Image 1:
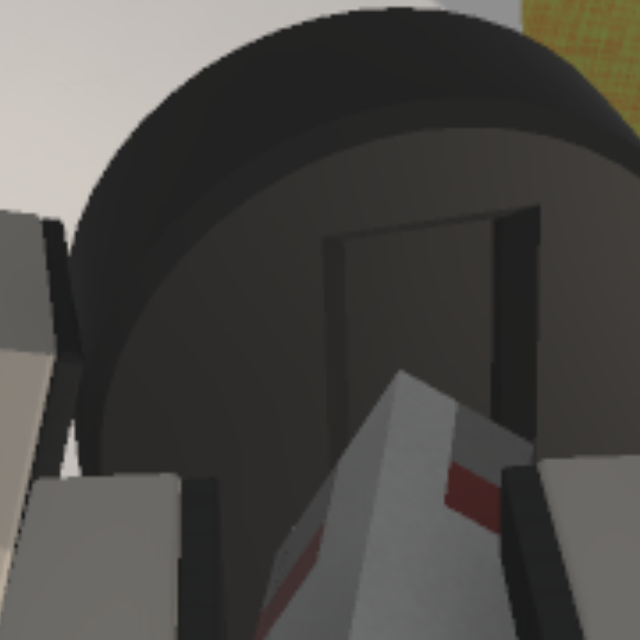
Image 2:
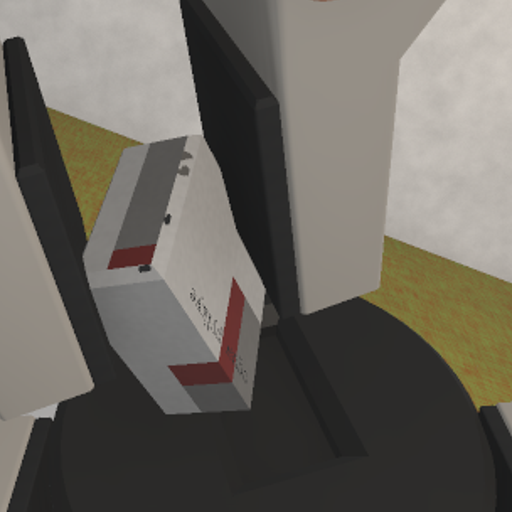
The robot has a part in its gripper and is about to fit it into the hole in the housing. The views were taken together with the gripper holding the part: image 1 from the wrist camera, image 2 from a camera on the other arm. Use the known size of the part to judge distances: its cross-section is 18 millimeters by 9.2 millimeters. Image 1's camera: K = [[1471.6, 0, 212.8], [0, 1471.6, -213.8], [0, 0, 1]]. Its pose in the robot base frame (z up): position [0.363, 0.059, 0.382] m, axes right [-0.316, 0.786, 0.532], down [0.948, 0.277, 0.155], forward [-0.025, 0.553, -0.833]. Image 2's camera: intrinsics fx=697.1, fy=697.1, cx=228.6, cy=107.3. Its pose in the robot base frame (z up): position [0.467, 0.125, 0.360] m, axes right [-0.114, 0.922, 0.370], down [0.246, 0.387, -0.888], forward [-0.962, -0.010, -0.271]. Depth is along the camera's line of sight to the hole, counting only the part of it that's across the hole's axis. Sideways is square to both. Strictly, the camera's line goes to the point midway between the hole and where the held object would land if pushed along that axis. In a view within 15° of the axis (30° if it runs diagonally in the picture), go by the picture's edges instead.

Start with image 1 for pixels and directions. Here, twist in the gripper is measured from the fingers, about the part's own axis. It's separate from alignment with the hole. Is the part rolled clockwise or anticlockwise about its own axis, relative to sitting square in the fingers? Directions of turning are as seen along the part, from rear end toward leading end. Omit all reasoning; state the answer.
clockwise
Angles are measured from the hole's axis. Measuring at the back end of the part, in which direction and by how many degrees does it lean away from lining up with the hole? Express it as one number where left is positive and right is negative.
+22.6°
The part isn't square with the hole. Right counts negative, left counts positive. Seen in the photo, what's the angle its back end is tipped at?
22.6°
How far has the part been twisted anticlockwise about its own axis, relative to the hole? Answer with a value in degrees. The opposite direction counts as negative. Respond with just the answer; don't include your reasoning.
-27.8
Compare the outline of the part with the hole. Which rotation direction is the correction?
Counterclockwise
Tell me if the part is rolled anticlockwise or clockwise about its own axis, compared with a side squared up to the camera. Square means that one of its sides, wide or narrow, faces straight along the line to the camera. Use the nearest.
clockwise
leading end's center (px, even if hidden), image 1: x=401, y=489
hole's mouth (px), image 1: x=433, y=368
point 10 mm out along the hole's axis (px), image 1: x=481, y=469
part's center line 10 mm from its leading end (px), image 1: x=380, y=617
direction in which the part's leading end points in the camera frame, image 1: [0.24, -0.30, 0.92]
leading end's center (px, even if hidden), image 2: x=224, y=338
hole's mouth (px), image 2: x=262, y=383
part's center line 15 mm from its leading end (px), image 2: x=169, y=251
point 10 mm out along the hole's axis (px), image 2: x=267, y=322
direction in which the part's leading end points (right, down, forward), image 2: [0.36, 0.75, 0.55]
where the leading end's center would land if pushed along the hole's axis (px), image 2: x=222, y=398
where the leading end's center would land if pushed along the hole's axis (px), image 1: x=361, y=388
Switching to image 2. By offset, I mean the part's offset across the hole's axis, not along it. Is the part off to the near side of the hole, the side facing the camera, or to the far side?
near
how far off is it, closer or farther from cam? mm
closer, 3 mm
